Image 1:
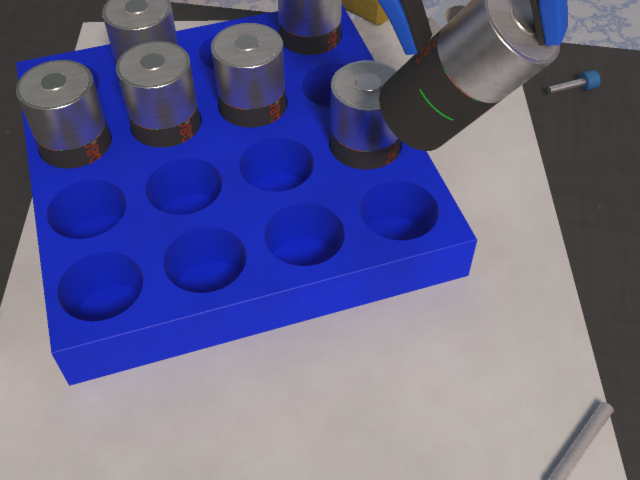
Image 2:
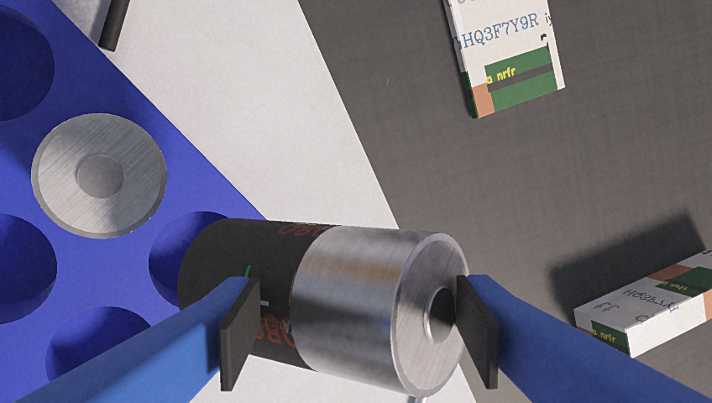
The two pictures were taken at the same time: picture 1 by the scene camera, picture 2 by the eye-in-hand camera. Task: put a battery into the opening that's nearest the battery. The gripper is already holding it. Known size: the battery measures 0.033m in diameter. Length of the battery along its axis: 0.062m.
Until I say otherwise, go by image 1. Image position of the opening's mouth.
(399, 209)

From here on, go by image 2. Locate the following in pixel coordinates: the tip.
(228, 281)

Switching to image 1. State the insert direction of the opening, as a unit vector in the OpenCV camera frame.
[0.01, 0.62, 0.78]

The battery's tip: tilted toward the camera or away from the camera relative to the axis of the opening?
Away

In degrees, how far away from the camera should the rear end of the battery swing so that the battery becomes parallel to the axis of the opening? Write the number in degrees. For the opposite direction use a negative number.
8

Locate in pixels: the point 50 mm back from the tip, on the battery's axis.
(500, 39)

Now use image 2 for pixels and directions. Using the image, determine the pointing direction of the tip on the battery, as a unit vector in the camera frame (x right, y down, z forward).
[-0.81, -0.03, 0.59]

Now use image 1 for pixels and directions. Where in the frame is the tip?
(413, 113)

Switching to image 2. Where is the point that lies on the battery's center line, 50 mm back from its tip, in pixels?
(390, 306)

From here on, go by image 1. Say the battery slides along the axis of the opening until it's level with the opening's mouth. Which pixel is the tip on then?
(403, 201)

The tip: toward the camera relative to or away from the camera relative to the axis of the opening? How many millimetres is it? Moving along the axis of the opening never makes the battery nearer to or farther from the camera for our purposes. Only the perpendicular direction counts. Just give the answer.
Away, 5 mm

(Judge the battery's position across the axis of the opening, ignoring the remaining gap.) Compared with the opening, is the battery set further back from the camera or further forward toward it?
Further back

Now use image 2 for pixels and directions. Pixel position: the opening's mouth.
(202, 261)

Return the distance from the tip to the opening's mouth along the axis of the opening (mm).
52 mm

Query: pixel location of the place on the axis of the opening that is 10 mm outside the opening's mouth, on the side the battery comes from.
(206, 267)

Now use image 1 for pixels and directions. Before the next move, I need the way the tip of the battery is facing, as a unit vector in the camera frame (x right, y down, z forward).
[-0.49, 0.37, 0.79]

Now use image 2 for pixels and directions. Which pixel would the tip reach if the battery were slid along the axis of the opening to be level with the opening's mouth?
(201, 246)

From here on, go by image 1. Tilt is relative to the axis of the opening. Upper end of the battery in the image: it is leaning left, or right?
right

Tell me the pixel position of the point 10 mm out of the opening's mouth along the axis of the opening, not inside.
(401, 194)
